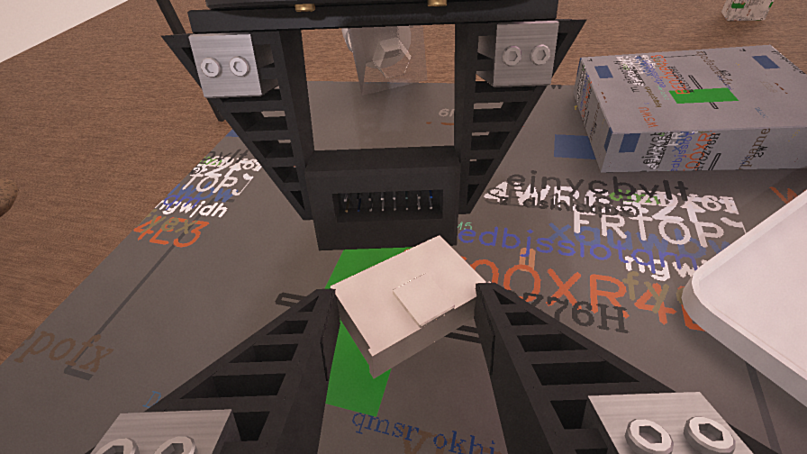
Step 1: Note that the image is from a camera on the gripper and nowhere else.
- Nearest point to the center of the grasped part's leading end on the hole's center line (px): [387, 251]
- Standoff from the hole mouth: 25.8 mm
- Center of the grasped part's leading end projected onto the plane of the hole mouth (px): [389, 223]

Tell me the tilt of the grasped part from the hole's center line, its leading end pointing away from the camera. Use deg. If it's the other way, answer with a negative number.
-10
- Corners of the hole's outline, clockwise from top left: [331, 193], [443, 189], [442, 218], [336, 222]

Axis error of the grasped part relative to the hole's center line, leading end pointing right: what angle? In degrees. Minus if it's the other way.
-33

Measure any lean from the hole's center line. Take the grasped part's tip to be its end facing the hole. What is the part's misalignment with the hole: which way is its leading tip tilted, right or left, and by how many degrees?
Left, 33 degrees
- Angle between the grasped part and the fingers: 37 deg
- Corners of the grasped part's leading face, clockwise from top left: [329, 285], [438, 234], [436, 258], [333, 309]
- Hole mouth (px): [388, 206]

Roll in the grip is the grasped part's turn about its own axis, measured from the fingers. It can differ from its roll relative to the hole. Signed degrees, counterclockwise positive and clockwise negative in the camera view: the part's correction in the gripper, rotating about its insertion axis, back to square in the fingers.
4°

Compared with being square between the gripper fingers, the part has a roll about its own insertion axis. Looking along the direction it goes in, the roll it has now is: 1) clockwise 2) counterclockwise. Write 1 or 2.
1
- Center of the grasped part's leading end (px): [388, 270]

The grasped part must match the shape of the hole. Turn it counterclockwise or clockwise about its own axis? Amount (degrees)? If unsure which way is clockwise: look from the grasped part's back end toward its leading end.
0 deg
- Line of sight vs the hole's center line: 30 deg

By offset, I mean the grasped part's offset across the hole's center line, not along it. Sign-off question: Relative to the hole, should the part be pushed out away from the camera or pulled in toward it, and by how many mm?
In toward the camera, 7.0 mm
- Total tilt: 34 deg
